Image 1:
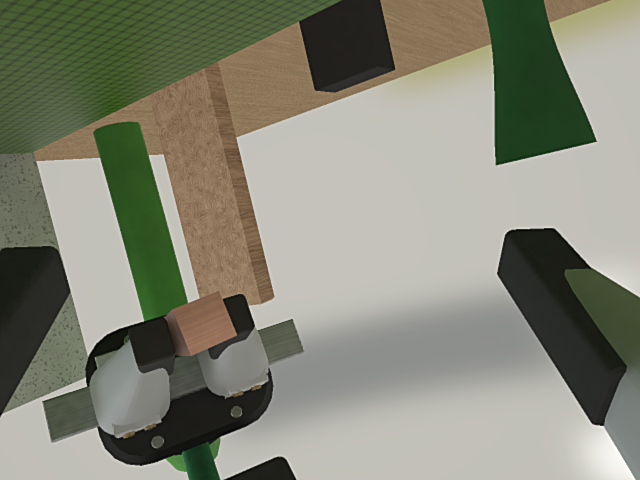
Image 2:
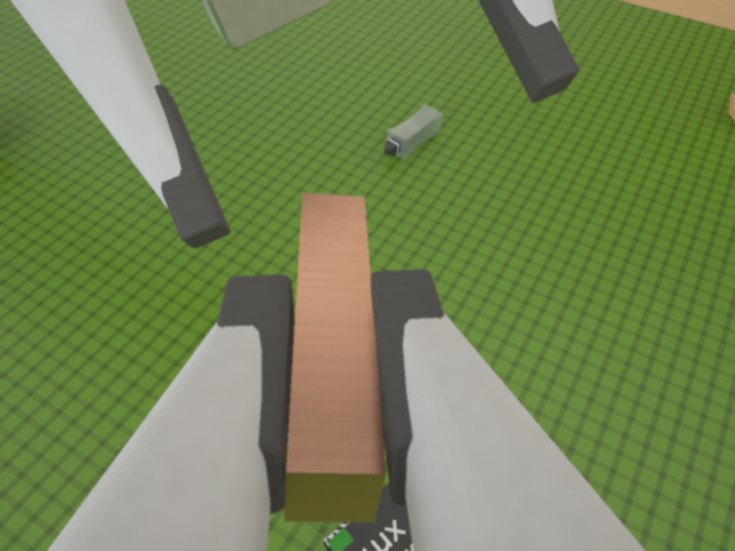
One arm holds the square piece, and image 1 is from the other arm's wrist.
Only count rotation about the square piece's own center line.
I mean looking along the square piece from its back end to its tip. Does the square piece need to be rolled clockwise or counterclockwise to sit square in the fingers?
counterclockwise
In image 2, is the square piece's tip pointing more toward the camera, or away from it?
away
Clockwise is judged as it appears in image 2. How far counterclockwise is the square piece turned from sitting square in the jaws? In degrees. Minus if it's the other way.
-6
